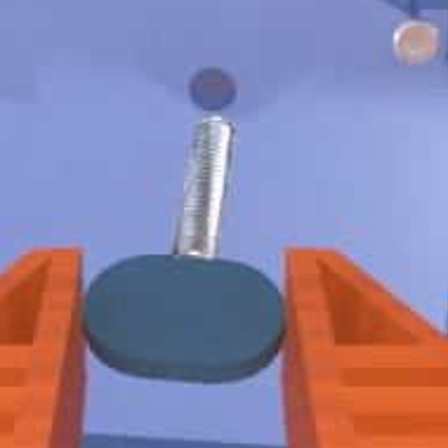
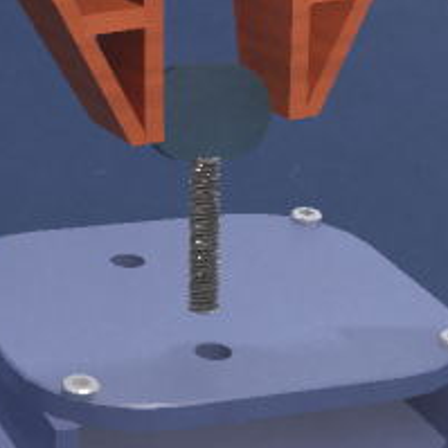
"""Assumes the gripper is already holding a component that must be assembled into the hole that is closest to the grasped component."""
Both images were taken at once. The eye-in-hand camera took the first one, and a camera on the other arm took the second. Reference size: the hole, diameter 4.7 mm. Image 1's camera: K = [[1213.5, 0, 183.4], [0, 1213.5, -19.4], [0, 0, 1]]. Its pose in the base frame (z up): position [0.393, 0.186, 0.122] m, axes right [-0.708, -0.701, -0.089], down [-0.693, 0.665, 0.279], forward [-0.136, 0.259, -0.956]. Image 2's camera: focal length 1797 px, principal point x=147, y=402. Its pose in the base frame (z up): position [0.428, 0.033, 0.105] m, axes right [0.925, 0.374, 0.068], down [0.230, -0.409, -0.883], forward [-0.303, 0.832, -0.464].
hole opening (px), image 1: x=212, y=89
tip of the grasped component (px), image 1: x=215, y=131
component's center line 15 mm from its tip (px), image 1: x=197, y=238
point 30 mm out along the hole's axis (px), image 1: x=186, y=232
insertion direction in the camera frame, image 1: [0.09, -0.28, 0.96]
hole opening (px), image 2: x=213, y=351
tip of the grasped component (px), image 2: x=203, y=311
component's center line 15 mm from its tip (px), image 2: x=204, y=189
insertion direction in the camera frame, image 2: [-0.07, 0.88, 0.46]
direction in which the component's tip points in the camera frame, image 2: [-0.01, 0.97, 0.23]
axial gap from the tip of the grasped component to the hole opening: 4.4 mm
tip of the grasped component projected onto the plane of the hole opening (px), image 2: x=200, y=342
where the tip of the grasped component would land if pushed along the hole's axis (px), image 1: x=218, y=114
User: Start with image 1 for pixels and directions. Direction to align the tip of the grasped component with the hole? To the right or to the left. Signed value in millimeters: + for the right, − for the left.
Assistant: -1.0
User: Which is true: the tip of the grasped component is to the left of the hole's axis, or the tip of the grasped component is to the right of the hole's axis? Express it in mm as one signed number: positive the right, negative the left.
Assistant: 1.0
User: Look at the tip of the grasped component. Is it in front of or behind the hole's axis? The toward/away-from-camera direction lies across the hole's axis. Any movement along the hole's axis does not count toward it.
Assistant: behind
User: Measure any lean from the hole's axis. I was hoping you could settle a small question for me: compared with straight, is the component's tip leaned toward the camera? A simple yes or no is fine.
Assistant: Yes
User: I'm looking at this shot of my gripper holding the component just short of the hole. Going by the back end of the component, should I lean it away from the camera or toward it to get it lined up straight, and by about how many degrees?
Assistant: Toward the camera, 15°
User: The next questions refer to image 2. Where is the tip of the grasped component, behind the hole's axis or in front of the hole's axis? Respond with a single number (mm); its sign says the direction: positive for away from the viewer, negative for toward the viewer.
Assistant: 2.1
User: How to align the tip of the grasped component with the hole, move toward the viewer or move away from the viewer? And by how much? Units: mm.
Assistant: 2.1 mm toward
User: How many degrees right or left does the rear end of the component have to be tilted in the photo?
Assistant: 4° right.
